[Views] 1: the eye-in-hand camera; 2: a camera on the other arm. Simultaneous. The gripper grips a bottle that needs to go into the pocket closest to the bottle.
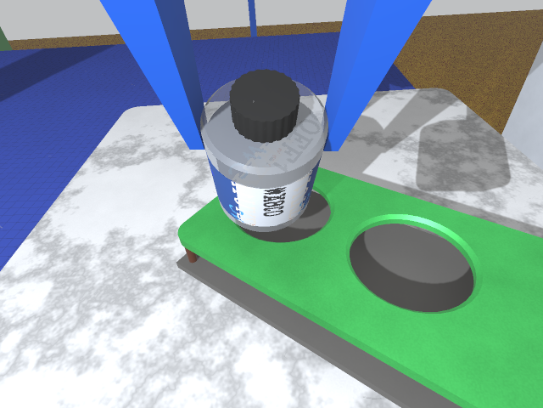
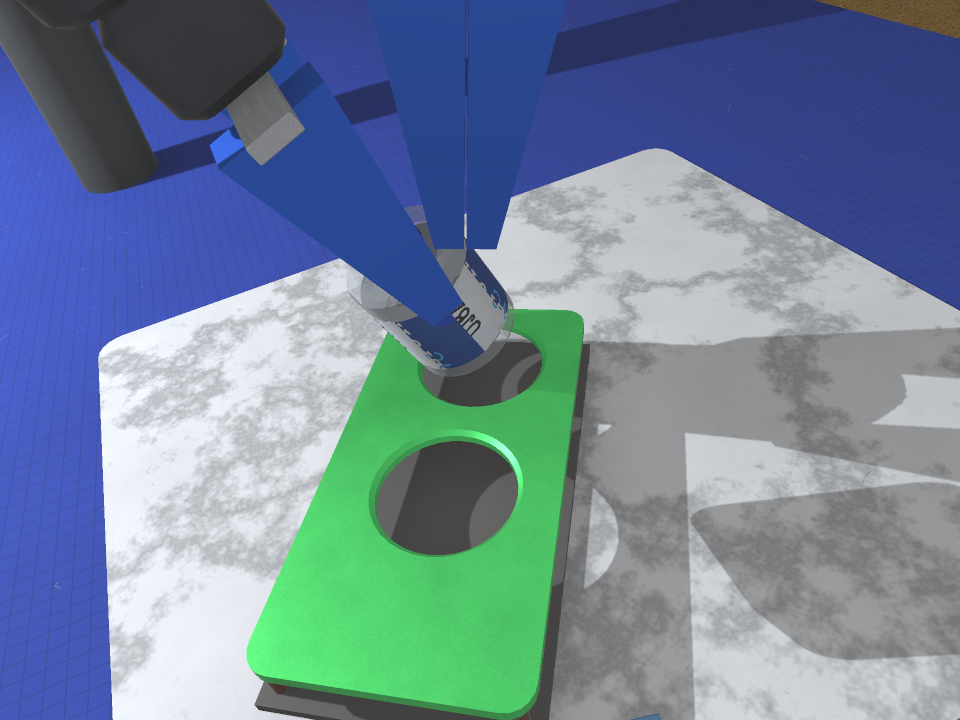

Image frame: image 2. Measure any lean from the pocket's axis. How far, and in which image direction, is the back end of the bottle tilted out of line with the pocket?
21.3° to the left
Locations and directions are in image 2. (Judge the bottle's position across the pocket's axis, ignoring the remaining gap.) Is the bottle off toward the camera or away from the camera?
away from the camera
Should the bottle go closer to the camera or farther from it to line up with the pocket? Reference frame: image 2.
Closer
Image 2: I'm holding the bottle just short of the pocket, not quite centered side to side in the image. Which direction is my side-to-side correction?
Rightward.
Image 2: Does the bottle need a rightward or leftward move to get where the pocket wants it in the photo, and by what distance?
Rightward, 4 mm
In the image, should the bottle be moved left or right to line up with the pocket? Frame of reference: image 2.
Right
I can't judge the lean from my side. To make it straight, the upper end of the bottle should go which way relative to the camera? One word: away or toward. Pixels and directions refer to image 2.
away
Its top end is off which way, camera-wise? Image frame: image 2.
Toward the camera.
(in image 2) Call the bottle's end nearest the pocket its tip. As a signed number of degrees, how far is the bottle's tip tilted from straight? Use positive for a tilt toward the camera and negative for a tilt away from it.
-11.8°
